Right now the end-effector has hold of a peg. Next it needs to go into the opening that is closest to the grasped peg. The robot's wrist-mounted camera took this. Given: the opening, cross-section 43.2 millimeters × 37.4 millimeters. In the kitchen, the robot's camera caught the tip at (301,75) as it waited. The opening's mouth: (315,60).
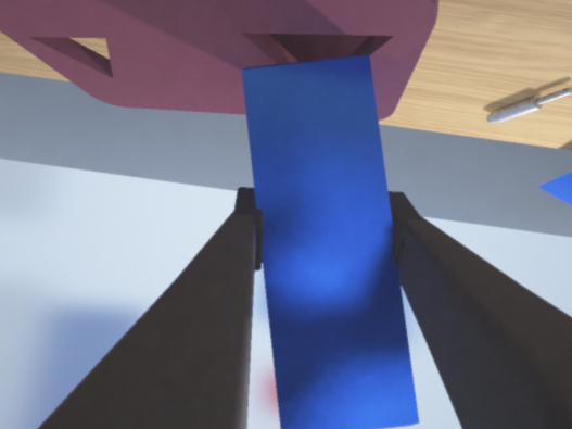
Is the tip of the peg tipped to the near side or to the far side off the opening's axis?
near side
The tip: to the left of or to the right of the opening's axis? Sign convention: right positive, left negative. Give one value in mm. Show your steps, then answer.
Tip at (301,75), opening at (315,60)
Gap along the axis ≈ 3.5 mm
Pushed straight in, it lands at (302,65)
Its miss has a component of 12.3 px left
Scale that way ≈ 3.08 px/mm
Offset = 12.3 / 3.08 = 4.0 mm
So: -4.0
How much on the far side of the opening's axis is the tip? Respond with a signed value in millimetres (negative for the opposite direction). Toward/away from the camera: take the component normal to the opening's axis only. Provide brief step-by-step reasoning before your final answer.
Tip at (301,75), opening at (315,60)
Gap along the axis ≈ 3.5 mm
Pushed straight in, it lands at (302,65)
Its miss has a component of 6.9 px to the far side
Scale that way ≈ 1.77 px/mm
Offset = 6.9 / 1.77 = 3.9 mm
So: 3.9
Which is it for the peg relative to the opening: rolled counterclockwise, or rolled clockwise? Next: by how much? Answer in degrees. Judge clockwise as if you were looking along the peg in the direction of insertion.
clockwise, 10°
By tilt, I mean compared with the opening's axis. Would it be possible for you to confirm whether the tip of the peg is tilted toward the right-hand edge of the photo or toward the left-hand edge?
It is tilted toward the left-hand edge.
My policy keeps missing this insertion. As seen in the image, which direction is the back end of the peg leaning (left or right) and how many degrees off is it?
Right, 14 degrees
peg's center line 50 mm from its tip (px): (319,226)
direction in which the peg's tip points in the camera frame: [-0.11, -0.99, 0.06]
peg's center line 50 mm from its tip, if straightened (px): (281,225)
